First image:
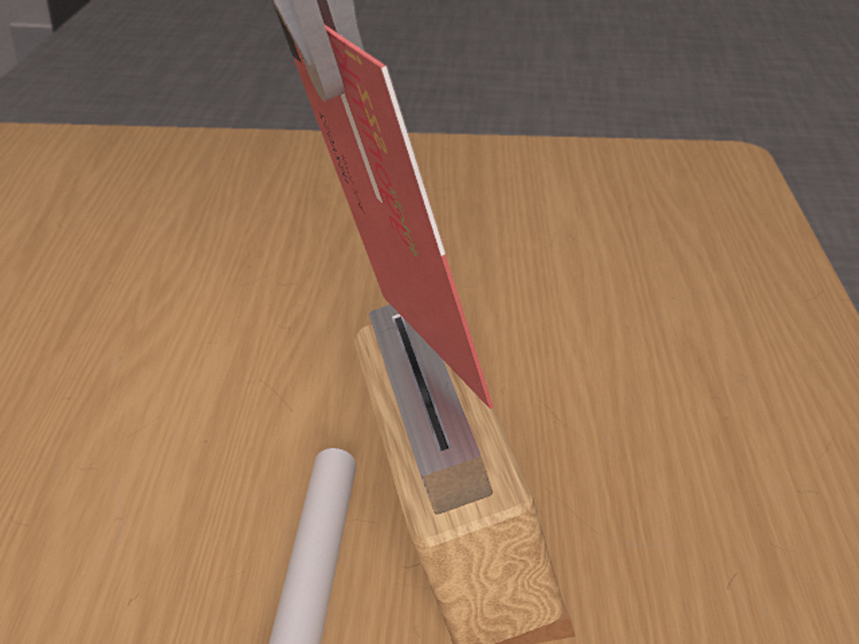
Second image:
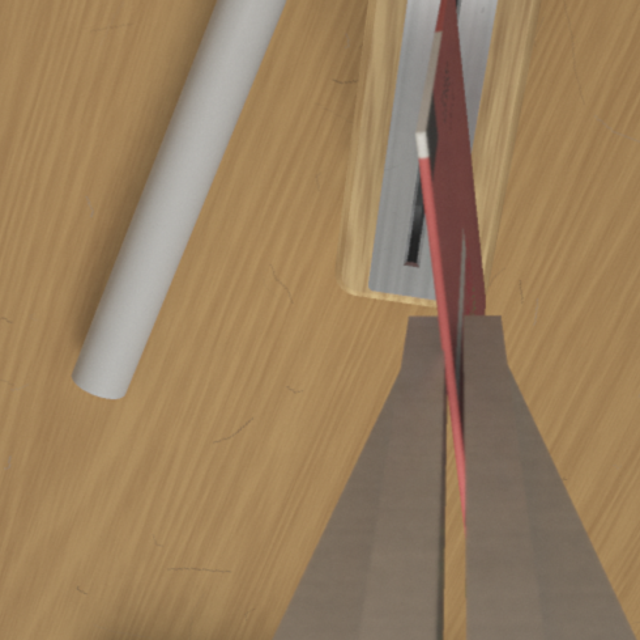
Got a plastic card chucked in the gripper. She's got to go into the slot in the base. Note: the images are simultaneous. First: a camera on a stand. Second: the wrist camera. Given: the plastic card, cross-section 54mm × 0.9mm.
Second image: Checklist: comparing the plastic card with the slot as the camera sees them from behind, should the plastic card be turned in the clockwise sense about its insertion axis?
Yes
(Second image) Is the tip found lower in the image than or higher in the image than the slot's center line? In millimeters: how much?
Lower, 3 mm
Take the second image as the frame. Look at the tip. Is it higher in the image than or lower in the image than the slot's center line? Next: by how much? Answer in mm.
Lower, 3 mm
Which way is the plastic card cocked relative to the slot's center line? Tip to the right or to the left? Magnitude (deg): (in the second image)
Right, 1 degree
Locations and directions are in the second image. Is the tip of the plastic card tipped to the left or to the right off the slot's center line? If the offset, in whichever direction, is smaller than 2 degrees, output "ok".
ok
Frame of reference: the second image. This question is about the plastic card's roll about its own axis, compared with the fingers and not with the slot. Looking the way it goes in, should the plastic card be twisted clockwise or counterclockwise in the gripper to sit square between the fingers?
It should be twisted clockwise in the gripper.
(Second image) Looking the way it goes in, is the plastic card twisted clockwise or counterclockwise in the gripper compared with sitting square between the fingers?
It's twisted counterclockwise in the gripper.
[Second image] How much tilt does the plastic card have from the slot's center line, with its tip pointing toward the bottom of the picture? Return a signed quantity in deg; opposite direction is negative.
-3
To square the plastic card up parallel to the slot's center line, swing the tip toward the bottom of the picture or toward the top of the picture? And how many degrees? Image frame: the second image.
Down, 3 degrees
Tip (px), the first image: x=434, y=348
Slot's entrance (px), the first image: x=418, y=376
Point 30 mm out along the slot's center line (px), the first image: x=385, y=280
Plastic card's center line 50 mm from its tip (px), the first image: x=375, y=179
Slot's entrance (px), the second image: x=435, y=109
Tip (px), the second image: x=467, y=142
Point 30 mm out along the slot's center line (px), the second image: x=432, y=156
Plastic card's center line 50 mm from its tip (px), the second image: x=460, y=260
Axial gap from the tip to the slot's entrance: 9 mm
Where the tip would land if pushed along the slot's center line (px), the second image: x=466, y=129
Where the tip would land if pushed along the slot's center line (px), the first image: x=443, y=374
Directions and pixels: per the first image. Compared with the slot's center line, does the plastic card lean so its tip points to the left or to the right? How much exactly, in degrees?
Right, 1 degree
